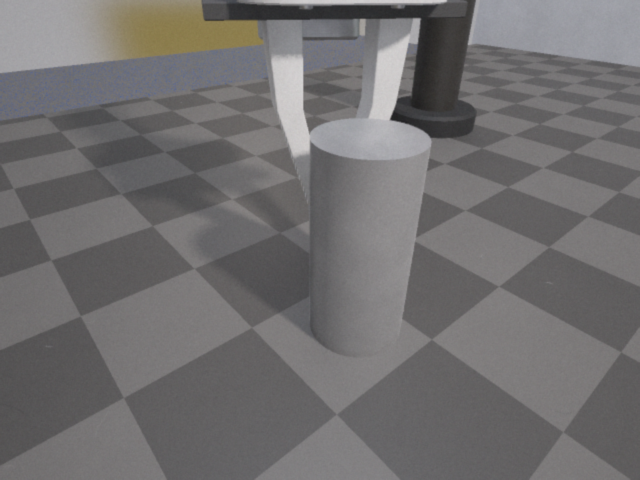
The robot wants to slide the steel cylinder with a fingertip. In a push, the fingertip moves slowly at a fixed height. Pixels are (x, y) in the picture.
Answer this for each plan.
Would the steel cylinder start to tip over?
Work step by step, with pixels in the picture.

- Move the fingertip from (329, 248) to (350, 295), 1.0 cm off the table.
Center of mass: (361, 242)
The push is 1.0 cm up, and the edge of the base is 2.1 cm past the center of mass.
Tipping takes table friction over about 2.1, and most tables have less.
Answer: No
